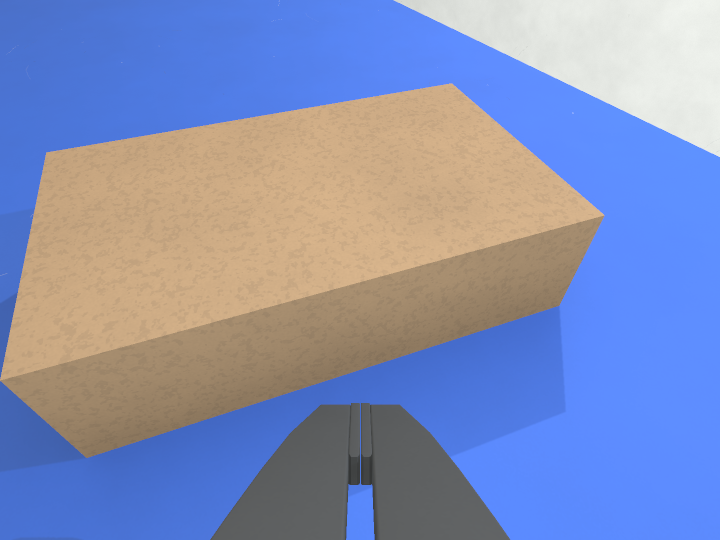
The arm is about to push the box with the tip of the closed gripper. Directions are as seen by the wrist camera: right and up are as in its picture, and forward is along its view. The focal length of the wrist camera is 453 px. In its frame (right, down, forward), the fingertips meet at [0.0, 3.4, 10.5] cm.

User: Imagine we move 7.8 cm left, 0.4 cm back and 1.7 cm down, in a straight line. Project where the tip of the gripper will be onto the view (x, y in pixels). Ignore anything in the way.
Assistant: [8, 495]

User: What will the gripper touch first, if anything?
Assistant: Nothing
